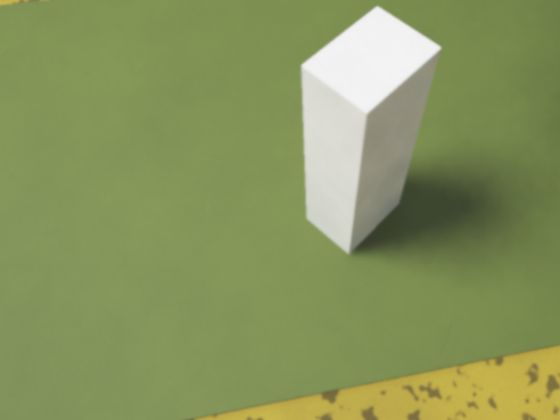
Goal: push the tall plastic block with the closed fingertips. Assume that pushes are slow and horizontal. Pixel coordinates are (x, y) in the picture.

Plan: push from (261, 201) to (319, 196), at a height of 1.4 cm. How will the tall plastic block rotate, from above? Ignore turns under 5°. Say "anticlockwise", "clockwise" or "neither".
neither
